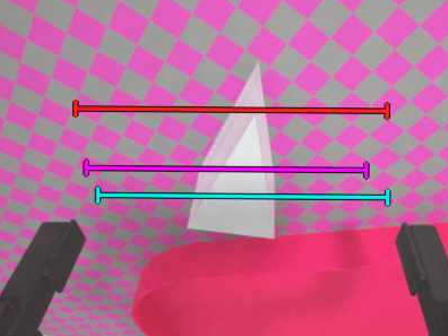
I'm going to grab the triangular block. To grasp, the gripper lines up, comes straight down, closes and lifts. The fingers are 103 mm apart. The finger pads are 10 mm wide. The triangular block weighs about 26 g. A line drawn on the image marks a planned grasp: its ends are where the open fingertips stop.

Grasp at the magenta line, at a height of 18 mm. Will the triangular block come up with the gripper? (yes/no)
yes
